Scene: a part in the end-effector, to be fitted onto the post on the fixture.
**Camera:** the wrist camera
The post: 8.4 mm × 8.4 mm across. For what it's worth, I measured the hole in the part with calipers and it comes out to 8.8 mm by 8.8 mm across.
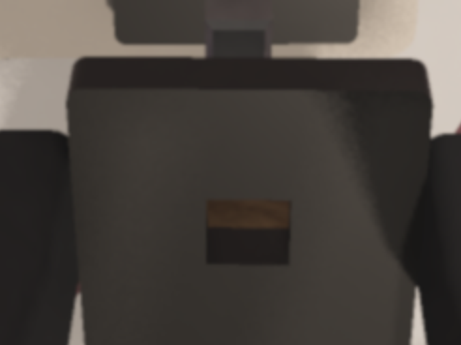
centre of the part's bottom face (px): [248, 196]
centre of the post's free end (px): [238, 51]
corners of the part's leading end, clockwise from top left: [71, 54], [428, 56], [404, 321], [90, 318]
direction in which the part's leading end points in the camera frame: [0.02, -0.55, 0.84]
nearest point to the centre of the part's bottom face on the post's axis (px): [241, 194]
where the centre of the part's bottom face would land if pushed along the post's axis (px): [244, 53]
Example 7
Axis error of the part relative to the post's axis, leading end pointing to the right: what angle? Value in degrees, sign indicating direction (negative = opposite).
1
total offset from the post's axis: 0.0007 m
